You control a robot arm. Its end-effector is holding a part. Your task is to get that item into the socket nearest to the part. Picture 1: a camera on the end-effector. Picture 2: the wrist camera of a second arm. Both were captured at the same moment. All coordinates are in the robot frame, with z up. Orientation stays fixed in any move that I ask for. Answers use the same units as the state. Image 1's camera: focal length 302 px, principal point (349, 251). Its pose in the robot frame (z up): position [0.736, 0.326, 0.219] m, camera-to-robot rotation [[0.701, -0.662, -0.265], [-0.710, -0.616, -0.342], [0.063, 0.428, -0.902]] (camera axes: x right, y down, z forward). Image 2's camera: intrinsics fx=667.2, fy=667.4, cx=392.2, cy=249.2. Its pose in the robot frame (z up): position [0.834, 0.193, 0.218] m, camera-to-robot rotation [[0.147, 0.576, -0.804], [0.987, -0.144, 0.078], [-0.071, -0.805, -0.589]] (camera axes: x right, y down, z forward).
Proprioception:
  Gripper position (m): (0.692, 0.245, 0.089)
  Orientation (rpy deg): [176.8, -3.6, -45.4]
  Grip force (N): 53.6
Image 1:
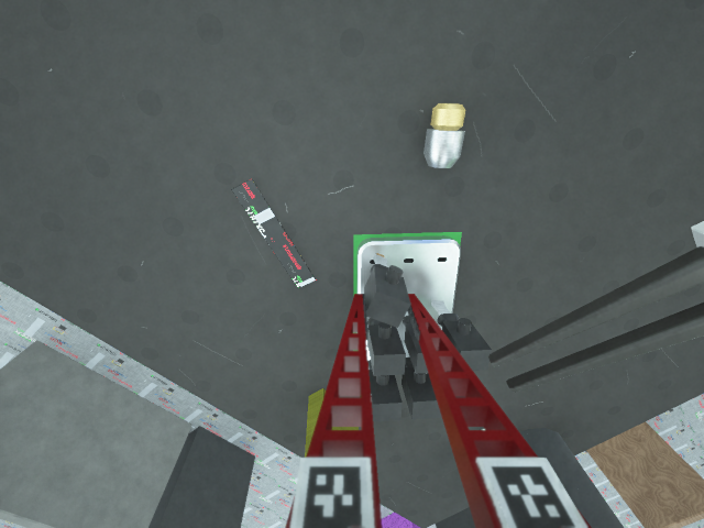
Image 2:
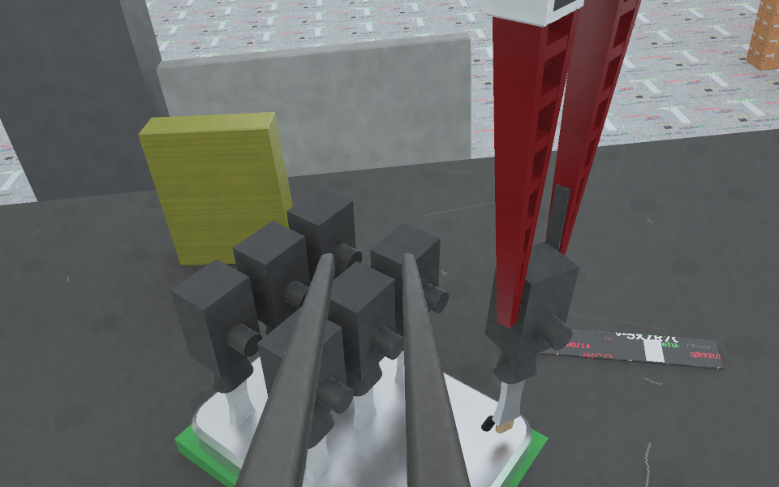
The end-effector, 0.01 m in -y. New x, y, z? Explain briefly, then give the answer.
Now at (0.692, 0.245, 0.089)
Move by (0.000, -0.010, 0.000)
x: 0.692 + 0.000 = 0.692
y: 0.245 - 0.010 = 0.235
z: 0.089 + 0.000 = 0.089
=> (0.692, 0.235, 0.089)
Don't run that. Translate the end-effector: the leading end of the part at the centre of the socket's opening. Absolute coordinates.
(0.685, 0.242, 0.084)
